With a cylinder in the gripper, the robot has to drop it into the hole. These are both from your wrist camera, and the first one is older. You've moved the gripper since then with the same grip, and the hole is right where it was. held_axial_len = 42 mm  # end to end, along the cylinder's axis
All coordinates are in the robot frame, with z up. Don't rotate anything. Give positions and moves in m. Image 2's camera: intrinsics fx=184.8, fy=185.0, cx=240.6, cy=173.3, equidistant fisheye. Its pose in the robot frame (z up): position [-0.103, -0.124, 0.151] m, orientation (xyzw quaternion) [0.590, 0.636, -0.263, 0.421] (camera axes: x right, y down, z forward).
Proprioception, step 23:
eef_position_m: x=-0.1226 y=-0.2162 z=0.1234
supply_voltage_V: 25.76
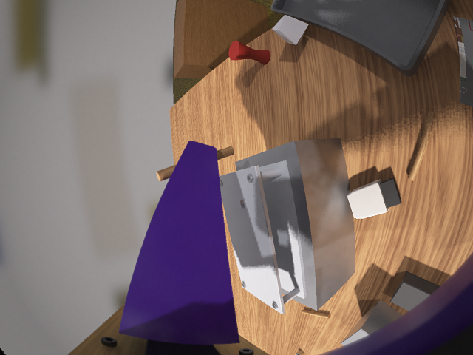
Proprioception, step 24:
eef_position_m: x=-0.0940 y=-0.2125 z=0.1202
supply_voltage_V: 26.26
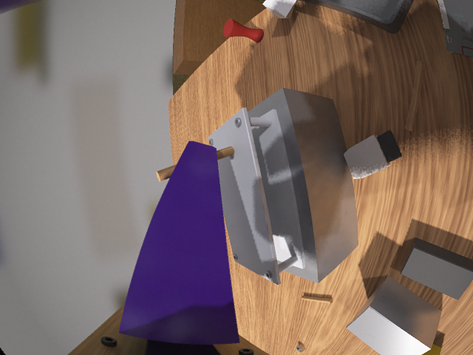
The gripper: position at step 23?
x=-0.1226 y=-0.2162 z=0.1234

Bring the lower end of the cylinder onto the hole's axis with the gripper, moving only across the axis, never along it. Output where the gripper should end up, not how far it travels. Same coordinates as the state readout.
x=-0.0914 y=-0.2138 z=0.1202
